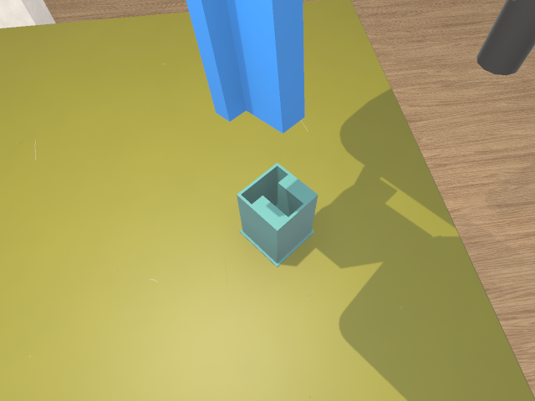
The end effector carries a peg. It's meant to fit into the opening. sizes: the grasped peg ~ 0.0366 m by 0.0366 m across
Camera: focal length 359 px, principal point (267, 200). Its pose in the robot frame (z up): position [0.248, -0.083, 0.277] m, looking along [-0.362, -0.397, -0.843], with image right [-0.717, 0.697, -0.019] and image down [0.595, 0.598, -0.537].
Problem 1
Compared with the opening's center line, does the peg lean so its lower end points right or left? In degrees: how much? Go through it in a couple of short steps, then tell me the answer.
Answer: Lower end at (267, 111)
50 mm back along its center line: (255, 8)
If it were straight, that would be at (264, 12)
The difference has a component of 9.9 px left
At about 2.6 px/mm, that's 9.9 / 2.6 = 3.8 mm
Its rear end leans asin(3.8 / 50) = 4° that way, so its lower end points right
So: Right, 4°
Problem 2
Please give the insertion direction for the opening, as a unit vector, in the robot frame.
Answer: [0.00, 0.00, -1.00]
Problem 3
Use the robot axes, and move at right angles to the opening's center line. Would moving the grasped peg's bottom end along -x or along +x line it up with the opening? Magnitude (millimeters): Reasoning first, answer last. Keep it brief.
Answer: Move right ≈ 5.4 mm, along [-0.72, 0.70, 0.00]
Move farther from the camera ≈ 9.9 mm, along [-0.70, -0.72, 0.00]
x: 5.4 × -0.72 + 9.9 × -0.7 = -10.8 mm
So: -x, 10.8 mm
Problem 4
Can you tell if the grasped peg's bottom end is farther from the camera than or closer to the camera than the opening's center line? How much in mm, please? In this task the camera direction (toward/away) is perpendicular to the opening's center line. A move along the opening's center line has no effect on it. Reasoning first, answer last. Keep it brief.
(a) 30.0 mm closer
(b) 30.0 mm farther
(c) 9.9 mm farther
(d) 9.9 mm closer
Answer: Lower end at (267, 111), opening at (277, 194)
Gap along the axis ≈ 90.8 mm
Pushed straight in, it lands at (269, 206)
Its miss has a component of 11.6 px closer to the camera
Scale that way ≈ 1.17 px/mm
Offset = 11.6 / 1.17 = 9.9 mm
So: d
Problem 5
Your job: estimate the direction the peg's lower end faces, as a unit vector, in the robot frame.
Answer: [0.00, 0.11, -0.99]
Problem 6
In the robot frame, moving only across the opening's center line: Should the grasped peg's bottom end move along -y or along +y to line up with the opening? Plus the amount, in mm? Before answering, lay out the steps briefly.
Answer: Move right ≈ 5.4 mm, along [-0.72, 0.70, 0.00]
Move farther from the camera ≈ 9.9 mm, along [-0.70, -0.72, 0.00]
y: 5.4 × 0.7 + 9.9 × -0.72 = -3.3 mm
So: -y, 3.3 mm
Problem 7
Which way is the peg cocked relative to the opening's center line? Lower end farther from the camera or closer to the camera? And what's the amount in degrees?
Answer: Closer, 4°
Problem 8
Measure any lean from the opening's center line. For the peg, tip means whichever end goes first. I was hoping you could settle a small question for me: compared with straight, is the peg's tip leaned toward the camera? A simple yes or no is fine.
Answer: Yes
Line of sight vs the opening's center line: 33°
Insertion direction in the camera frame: [0.02, 0.54, 0.84]
